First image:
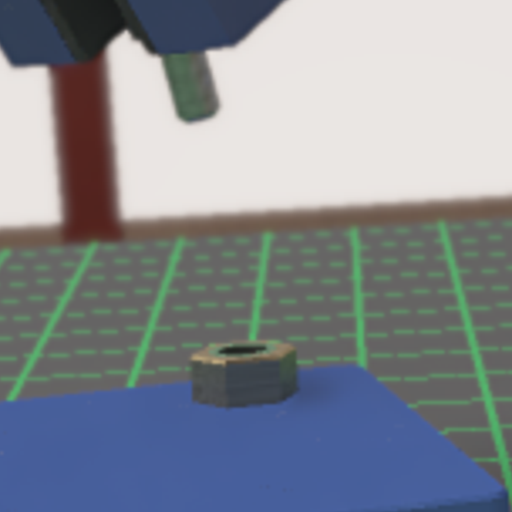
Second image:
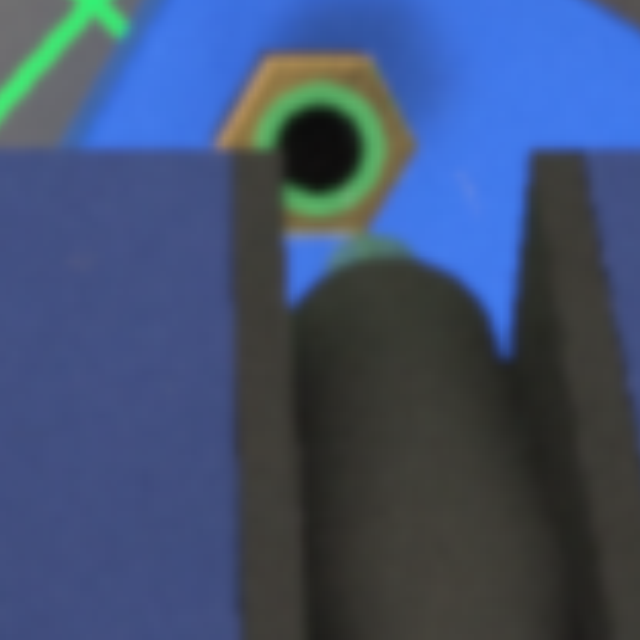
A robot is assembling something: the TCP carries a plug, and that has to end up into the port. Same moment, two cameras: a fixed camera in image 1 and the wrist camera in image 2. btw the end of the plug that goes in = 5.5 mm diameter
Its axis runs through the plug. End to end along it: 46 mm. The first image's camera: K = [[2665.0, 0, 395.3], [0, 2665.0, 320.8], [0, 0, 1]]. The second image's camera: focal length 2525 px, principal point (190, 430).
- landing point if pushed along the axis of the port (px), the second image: (303, 197)
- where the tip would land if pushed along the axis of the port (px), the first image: (218, 353)
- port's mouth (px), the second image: (318, 149)
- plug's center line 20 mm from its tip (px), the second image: (401, 439)
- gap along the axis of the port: 27.8 mm
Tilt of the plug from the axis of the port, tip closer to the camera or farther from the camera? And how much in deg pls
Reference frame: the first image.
3° farther
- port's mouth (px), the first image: (242, 350)
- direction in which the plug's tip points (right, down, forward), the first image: [0.25, 0.93, 0.25]
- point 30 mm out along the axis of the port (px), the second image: (398, 227)
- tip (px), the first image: (201, 119)
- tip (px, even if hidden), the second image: (371, 277)
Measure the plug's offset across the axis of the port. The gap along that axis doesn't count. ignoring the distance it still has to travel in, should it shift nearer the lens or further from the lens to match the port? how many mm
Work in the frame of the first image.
further from the lens, 1.2 mm
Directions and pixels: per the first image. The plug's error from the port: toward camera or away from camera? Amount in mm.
Toward camera, 1.2 mm.
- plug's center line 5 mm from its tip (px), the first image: (189, 78)
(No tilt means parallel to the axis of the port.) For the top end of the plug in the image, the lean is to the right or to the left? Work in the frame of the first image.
left
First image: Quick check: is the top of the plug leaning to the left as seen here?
Yes.
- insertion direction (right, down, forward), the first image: [0.06, 0.98, 0.19]
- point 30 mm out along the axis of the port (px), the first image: (224, 98)
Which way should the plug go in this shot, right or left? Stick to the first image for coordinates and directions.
It should go right.
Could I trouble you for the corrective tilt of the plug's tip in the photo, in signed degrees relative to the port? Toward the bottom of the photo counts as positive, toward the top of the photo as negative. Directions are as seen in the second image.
+11°
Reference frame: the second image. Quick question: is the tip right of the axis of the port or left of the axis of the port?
left
